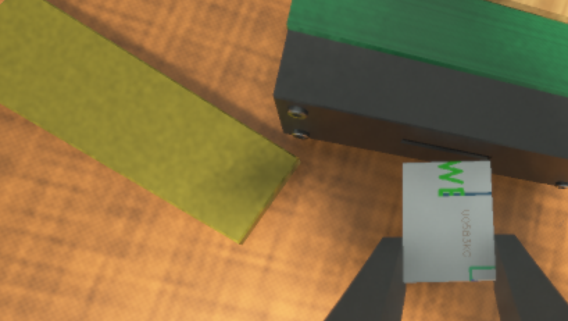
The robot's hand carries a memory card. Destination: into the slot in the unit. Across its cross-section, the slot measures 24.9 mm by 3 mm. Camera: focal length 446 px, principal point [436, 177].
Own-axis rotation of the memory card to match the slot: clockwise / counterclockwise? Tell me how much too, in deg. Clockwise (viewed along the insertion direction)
16 degrees clockwise
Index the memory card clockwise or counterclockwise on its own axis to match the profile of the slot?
clockwise
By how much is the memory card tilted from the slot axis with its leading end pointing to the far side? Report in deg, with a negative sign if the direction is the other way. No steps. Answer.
-1
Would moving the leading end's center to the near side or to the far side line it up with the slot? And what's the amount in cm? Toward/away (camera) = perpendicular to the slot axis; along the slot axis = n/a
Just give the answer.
0.09 cm to the far side
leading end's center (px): [446, 162]
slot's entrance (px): [446, 149]
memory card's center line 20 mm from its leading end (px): [448, 235]
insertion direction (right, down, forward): [0.13, -0.97, 0.22]
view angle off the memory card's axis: 76 degrees
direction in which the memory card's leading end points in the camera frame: [-0.02, -0.98, 0.20]
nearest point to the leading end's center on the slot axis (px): [445, 163]
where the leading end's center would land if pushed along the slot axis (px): [448, 149]
